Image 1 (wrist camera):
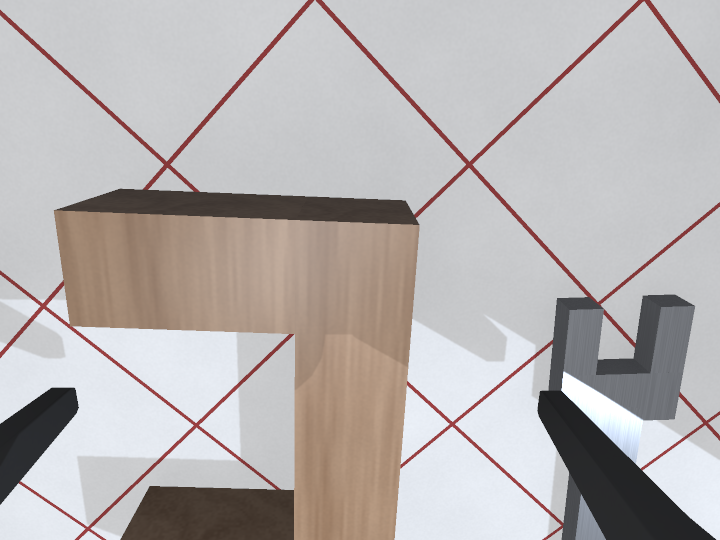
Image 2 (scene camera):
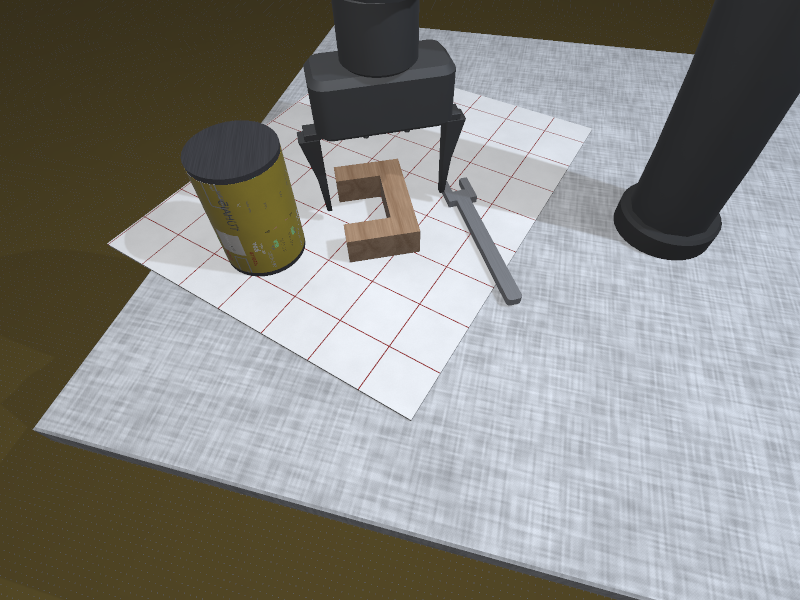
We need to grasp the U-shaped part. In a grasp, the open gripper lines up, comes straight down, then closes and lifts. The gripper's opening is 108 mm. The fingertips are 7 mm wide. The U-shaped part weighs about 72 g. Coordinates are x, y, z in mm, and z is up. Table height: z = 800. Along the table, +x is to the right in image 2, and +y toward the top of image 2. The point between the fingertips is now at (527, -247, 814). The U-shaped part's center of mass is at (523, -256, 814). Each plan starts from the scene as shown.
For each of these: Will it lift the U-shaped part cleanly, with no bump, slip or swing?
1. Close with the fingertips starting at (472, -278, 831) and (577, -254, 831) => No
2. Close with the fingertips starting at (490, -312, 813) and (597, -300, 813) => No
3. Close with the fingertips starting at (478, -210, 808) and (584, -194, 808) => No
